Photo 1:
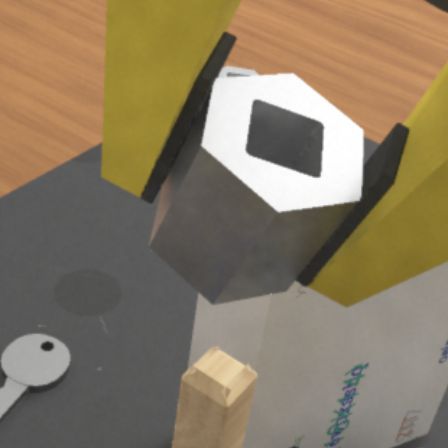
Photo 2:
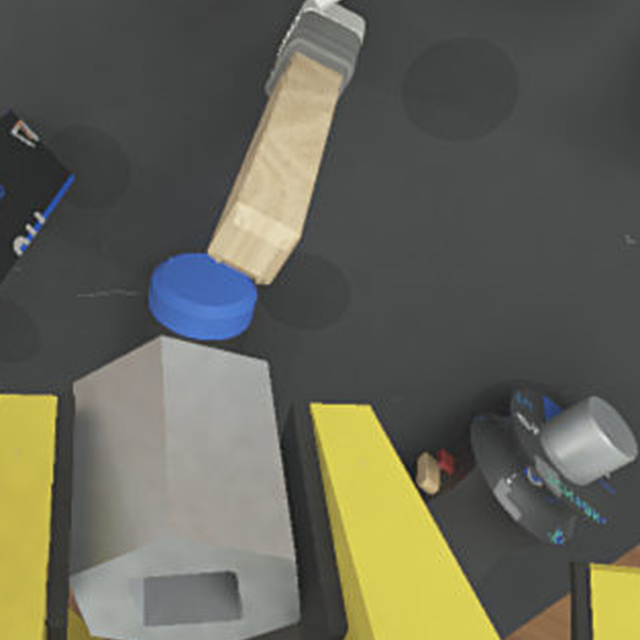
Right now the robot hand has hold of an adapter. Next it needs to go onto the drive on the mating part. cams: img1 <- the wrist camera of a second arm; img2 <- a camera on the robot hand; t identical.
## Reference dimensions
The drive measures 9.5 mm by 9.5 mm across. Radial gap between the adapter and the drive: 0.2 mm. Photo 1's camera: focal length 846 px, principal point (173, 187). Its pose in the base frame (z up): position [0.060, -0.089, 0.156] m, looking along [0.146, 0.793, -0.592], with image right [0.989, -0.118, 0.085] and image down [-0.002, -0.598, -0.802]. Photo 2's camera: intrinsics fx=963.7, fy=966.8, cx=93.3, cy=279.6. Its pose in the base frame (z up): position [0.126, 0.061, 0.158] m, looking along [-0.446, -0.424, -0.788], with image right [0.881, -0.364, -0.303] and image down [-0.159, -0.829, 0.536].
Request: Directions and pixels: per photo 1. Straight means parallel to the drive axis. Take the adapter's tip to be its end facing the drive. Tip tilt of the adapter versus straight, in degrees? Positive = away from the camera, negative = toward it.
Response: +13.4°
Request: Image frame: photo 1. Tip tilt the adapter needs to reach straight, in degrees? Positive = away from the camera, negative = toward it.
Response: -13.4°
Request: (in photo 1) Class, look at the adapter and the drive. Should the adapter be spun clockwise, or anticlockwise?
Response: clockwise
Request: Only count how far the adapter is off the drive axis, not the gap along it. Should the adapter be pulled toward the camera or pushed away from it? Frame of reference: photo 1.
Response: pushed
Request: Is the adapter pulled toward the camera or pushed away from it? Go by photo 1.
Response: pulled
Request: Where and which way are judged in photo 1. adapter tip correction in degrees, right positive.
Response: 15.0
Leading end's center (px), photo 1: (222, 237)
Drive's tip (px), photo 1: (221, 368)
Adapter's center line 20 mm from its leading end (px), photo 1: (277, 150)
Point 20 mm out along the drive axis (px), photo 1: (237, 278)
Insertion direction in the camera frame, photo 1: [-0.09, 0.80, 0.59]
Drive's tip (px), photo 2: (250, 252)
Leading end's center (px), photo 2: (176, 404)
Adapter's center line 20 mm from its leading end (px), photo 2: (185, 573)
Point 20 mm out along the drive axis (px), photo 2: (219, 342)
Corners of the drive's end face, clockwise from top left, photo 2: (237, 216), (290, 244), (262, 286), (211, 259)
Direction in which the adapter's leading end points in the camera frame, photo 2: [0.02, -0.71, 0.70]
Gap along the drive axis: 29.2 mm
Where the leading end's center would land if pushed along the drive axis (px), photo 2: (227, 264)
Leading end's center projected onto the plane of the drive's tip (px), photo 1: (201, 374)
